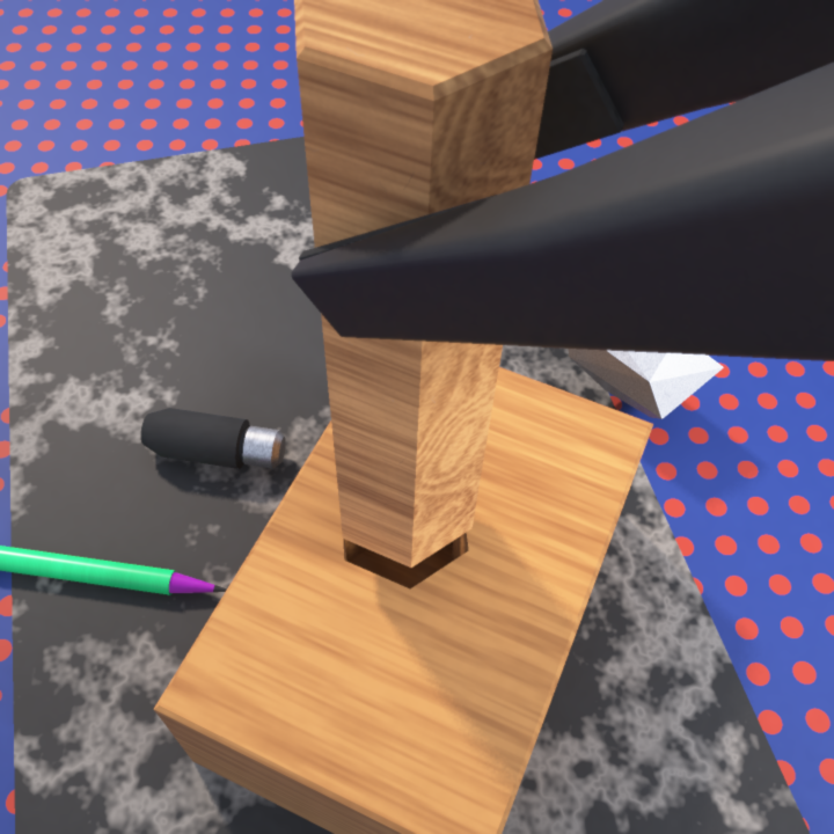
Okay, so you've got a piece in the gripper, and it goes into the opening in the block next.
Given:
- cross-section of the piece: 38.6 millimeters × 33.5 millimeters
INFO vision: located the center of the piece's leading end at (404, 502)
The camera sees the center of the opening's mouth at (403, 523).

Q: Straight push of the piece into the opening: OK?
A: Yes. It's lined up and straight, so push it straight in.
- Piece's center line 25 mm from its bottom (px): (405, 452)
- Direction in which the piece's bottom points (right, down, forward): [-0.03, 0.55, 0.83]
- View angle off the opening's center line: 27°
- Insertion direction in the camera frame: [-0.02, 0.56, 0.83]
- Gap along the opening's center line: 12.2 mm
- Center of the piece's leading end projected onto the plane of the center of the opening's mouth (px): (403, 523)
